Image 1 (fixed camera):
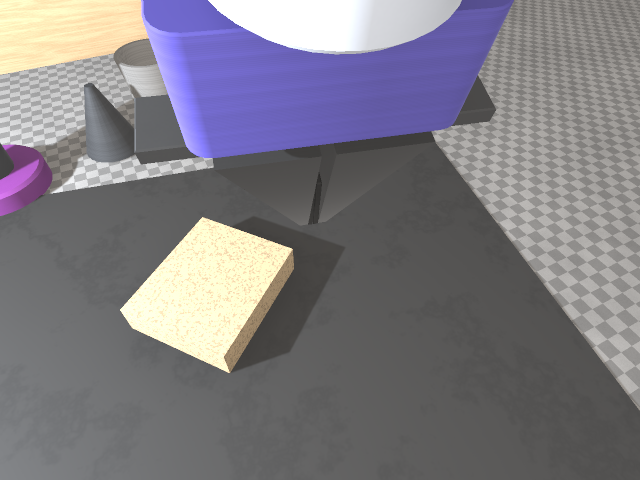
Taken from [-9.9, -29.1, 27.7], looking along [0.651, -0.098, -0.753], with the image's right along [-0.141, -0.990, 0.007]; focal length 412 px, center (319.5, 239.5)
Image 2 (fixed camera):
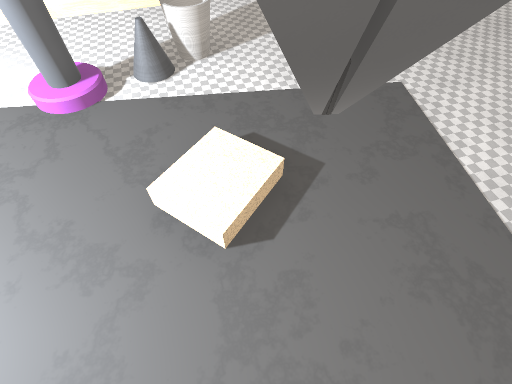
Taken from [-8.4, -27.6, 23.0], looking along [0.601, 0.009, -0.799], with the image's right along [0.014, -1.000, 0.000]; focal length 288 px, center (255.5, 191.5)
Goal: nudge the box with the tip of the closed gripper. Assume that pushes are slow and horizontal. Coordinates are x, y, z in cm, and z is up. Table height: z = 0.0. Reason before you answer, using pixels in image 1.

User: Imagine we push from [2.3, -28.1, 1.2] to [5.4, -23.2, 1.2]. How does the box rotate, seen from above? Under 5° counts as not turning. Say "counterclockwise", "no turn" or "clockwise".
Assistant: Center of mass: [214, 287]
Path: [277, 364] to [205, 332]
Looking along the push, its line passes 3.5 cm left of the center of mass.
Pushing on the left turns it clockwise.
Answer: clockwise
